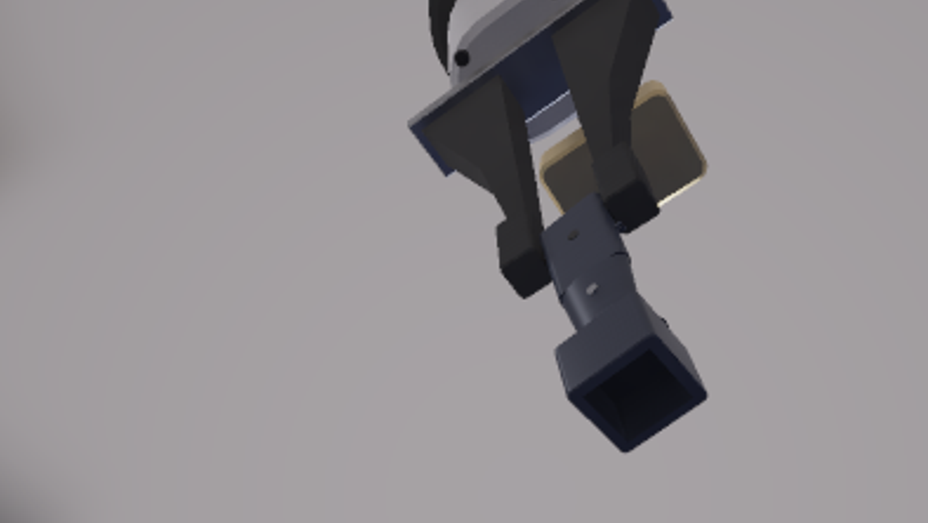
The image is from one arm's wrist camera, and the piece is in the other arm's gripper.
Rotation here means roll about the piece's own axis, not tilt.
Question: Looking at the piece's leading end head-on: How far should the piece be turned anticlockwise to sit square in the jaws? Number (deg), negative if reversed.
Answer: -5
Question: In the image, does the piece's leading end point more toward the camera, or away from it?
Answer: toward
